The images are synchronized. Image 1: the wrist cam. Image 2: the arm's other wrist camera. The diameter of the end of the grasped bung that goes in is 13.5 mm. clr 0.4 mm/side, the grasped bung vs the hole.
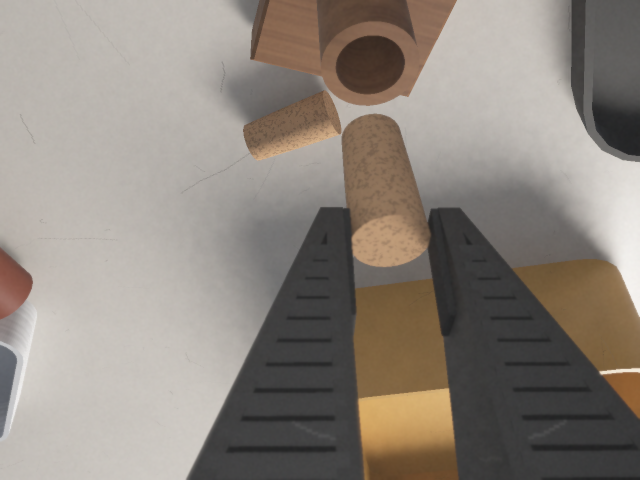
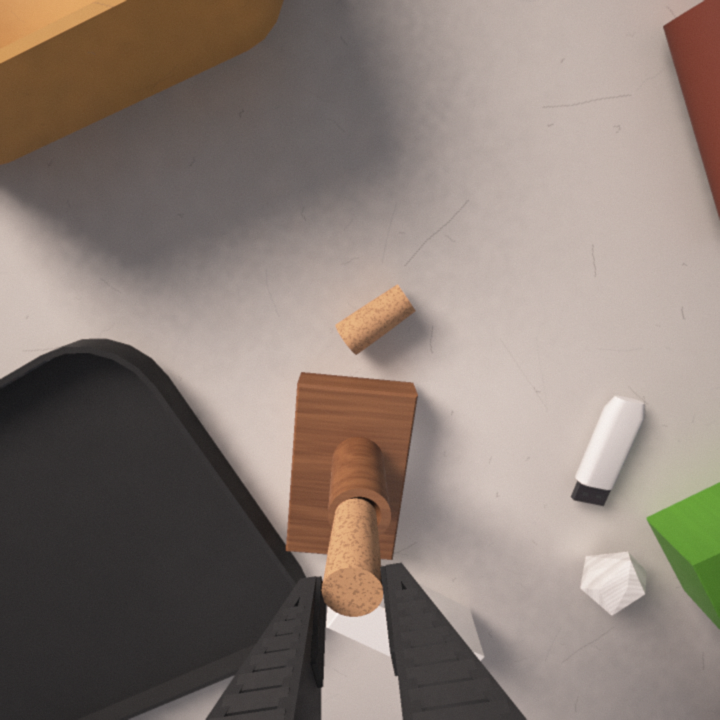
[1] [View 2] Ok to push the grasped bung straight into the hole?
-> No. Swing the grasped bung's tail end 2 deg right, pivoting on its tip. Move the grasped bung 1 mm right and 9 mm to the far side. Then guide it straight in.
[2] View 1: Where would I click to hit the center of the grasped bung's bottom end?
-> (371,137)
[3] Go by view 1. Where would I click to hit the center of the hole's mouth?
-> (370,66)
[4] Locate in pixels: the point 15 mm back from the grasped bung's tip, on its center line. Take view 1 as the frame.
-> (380,189)
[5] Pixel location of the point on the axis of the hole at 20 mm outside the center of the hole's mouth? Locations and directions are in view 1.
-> (379,129)
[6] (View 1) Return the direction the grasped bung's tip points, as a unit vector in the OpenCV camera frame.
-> [-0.07, -0.77, 0.64]
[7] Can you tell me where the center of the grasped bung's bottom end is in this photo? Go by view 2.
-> (355,516)
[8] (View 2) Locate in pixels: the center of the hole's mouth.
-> (359,515)
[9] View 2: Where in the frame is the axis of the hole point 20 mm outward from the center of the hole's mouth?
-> (360,560)
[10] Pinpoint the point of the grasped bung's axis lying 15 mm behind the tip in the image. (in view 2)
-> (354,553)
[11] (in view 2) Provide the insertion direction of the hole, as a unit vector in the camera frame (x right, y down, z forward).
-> [0.01, -0.30, 0.96]
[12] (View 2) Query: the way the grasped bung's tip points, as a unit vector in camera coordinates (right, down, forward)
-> [0.04, -0.30, 0.95]
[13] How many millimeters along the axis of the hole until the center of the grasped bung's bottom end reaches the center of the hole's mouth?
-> 12 mm
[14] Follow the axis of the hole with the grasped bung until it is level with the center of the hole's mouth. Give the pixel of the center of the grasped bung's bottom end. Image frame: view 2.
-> (355,492)
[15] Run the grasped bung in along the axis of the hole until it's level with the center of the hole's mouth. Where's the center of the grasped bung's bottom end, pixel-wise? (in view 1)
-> (366,100)
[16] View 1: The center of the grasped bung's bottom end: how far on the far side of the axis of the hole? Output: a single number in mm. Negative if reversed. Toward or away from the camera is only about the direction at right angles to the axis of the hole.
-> 9
